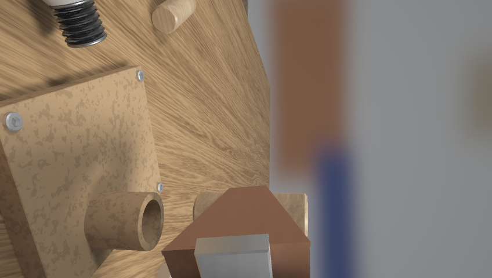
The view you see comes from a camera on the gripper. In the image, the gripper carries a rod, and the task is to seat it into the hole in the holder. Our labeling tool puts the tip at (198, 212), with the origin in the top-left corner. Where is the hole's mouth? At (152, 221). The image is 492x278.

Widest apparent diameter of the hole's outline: 44 px
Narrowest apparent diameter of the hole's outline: 19 px
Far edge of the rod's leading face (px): (204, 212)
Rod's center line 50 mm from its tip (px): (305, 215)
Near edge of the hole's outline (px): (141, 221)
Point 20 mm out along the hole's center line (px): (192, 222)
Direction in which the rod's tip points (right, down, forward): [-0.98, 0.01, 0.19]
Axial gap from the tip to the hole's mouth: 21.5 mm
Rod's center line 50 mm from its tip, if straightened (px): (305, 215)
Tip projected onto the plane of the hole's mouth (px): (156, 211)
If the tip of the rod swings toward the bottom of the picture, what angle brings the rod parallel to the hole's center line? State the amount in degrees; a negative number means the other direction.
0
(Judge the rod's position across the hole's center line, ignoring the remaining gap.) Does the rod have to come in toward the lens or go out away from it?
in
